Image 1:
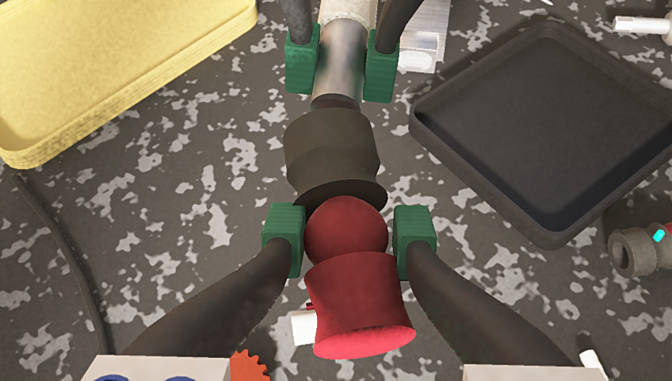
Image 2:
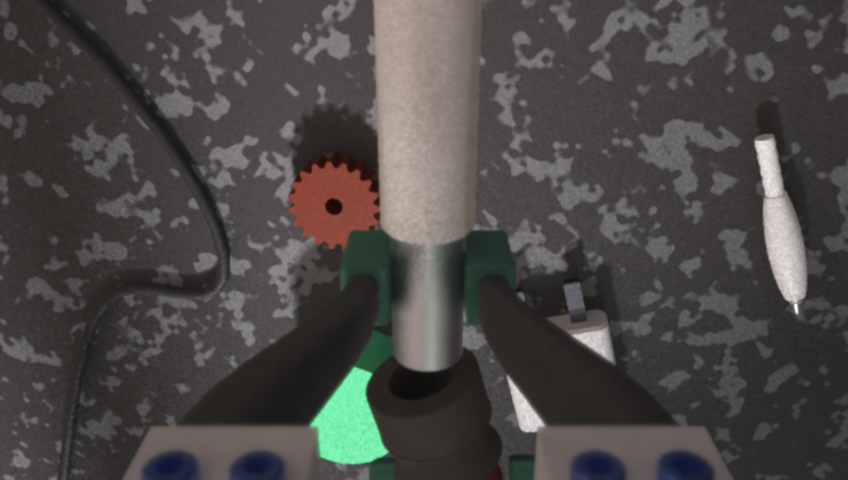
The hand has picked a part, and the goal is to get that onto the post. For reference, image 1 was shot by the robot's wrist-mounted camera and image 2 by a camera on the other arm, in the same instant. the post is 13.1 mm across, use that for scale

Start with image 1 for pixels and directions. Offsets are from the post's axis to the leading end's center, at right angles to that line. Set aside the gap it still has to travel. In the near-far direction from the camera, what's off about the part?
It's too far from the camera.
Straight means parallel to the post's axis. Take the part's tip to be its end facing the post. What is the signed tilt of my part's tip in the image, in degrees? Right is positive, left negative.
-14.7°
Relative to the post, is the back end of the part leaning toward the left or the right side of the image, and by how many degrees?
Toward the right side, 14.7 degrees
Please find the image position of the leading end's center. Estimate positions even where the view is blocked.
(327, 134)
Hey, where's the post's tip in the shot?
(335, 109)
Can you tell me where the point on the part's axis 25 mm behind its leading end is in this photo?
(343, 222)
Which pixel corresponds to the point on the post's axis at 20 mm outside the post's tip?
(326, 175)
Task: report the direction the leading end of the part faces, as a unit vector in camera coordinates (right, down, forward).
[-0.16, -0.85, 0.50]
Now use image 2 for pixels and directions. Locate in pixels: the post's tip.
(427, 349)
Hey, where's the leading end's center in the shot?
(421, 376)
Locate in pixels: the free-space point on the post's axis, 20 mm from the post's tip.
(427, 432)
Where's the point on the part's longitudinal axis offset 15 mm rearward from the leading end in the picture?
(440, 434)
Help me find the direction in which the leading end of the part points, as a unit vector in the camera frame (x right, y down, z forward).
[-0.25, -0.86, -0.45]
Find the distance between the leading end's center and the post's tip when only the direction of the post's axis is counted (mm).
7
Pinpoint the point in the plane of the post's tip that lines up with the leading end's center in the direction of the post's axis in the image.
(421, 346)
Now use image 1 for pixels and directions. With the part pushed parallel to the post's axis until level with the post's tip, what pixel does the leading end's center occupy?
(330, 112)
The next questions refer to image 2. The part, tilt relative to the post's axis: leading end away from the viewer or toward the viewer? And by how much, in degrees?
0.1 deg toward
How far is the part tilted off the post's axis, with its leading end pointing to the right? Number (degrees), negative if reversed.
-14.7
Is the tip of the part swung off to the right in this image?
No.
